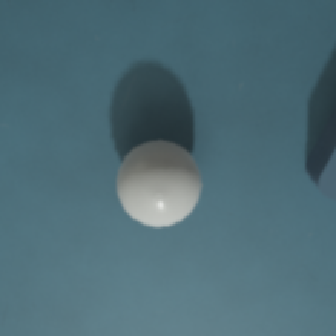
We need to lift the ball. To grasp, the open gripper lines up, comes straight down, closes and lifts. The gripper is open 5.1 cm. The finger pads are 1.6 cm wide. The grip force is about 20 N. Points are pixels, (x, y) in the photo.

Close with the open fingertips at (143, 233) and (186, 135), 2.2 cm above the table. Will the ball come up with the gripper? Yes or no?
Yes
